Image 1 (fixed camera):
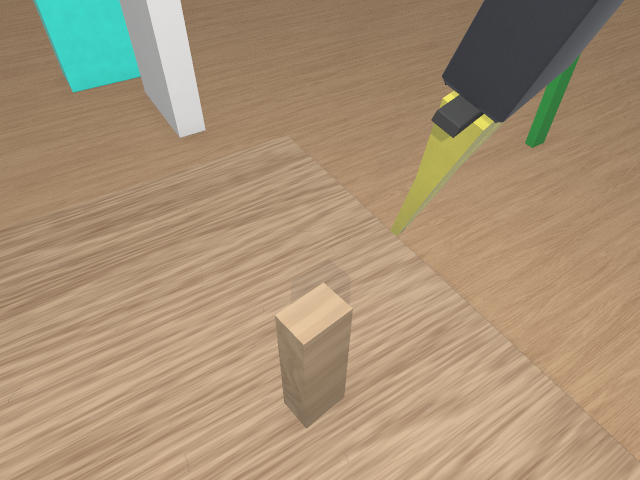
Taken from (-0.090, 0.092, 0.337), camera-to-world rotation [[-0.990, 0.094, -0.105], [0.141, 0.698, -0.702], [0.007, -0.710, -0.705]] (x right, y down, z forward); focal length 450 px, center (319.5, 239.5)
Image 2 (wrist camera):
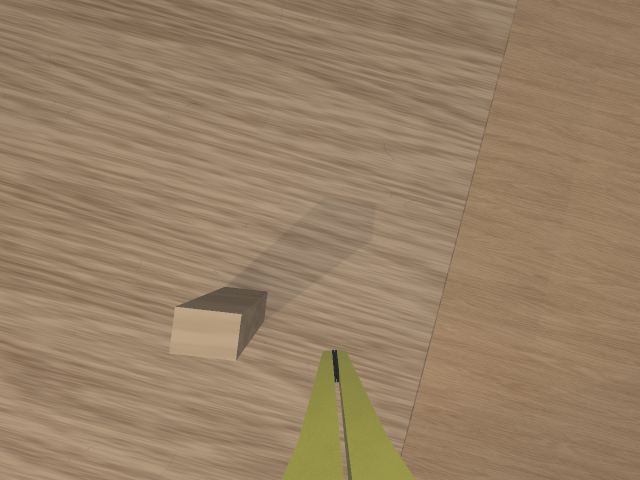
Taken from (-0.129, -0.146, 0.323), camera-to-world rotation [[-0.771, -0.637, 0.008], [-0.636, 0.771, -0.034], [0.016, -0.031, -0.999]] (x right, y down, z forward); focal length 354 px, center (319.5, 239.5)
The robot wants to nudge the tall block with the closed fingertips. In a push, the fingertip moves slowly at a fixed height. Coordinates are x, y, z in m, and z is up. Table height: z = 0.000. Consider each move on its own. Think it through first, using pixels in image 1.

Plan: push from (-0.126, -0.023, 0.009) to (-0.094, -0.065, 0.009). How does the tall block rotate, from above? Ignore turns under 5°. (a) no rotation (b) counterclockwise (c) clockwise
Center of mass: (314, 361)
Path: (345, 452) to (293, 401)
Looking along the push, its line passes 0.016 m left of the center of mass.
Pushing on the left turns it clockwise.
Answer: c

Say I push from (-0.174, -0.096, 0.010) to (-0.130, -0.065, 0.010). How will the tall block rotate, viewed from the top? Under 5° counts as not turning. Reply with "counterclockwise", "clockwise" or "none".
Center of mass: (314, 361)
Path: (386, 352) to (339, 394)
Looking along the push, its line passes 0.014 m left of the center of mass.
Pushing on the left turns it clockwise.
Answer: clockwise
